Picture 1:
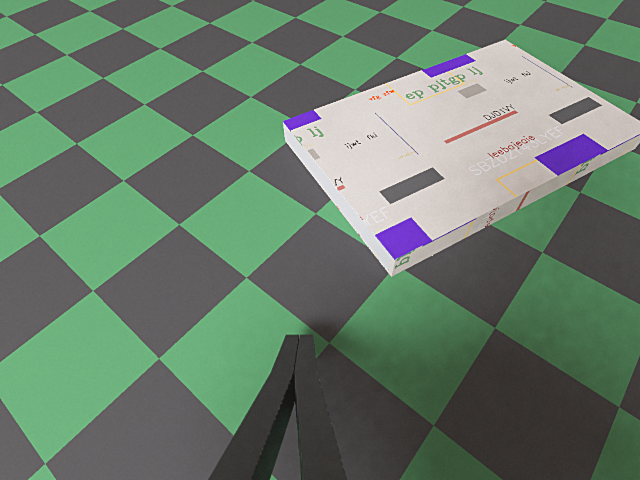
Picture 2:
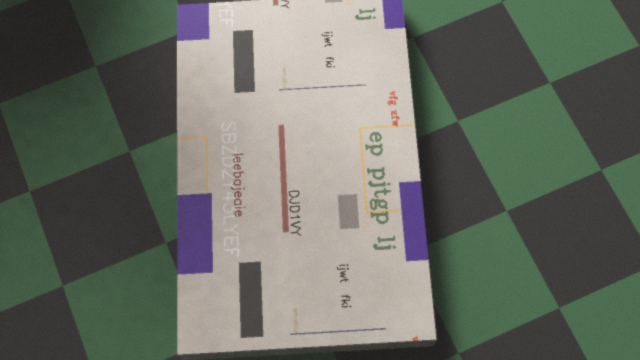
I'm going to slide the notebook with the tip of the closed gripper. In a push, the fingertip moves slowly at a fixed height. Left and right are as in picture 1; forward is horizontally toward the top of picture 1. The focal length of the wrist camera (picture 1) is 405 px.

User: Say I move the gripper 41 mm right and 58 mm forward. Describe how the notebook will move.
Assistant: It slides along with almost no turn.

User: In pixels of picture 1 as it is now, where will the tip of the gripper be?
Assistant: (406, 209)
